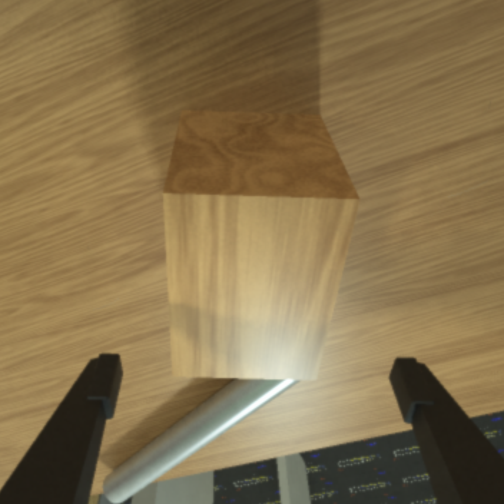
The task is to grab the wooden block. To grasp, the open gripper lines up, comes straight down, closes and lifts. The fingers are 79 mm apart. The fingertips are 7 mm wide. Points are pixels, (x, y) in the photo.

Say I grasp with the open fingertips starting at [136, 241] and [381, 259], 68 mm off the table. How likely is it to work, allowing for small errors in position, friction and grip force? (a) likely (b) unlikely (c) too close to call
c
